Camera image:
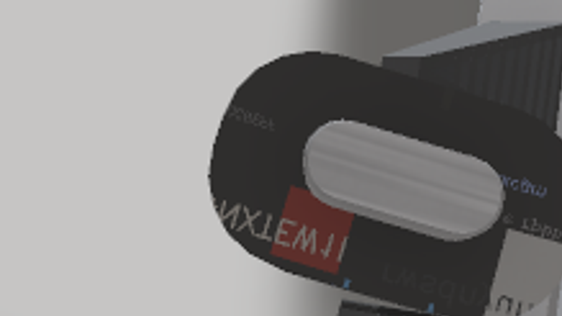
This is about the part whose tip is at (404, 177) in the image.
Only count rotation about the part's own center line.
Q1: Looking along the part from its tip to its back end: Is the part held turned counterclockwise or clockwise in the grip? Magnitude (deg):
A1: clockwise, 7 deg
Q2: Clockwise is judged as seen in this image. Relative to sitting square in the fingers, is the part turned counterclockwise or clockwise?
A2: clockwise
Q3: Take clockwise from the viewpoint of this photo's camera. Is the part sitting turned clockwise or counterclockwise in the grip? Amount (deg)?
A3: clockwise, 7 deg
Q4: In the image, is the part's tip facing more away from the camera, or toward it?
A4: toward
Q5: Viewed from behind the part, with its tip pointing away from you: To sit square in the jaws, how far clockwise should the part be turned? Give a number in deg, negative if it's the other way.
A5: 7
